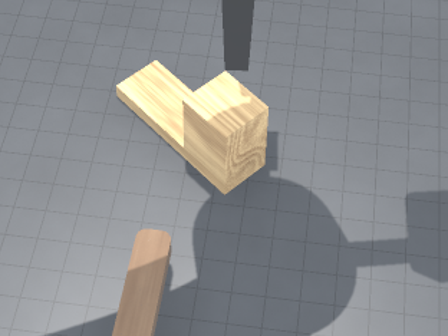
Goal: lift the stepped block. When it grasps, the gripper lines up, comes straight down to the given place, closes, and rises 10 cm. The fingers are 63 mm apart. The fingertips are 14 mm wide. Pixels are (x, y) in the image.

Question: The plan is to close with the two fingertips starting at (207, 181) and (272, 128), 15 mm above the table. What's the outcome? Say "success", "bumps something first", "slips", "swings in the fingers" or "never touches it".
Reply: success
